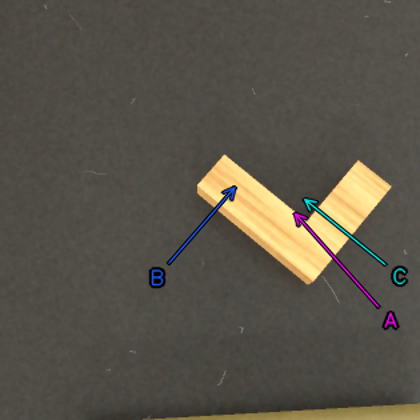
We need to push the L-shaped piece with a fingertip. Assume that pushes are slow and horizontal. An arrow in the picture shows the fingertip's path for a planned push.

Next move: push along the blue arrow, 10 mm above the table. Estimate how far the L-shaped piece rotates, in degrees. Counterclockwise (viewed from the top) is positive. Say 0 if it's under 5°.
-17
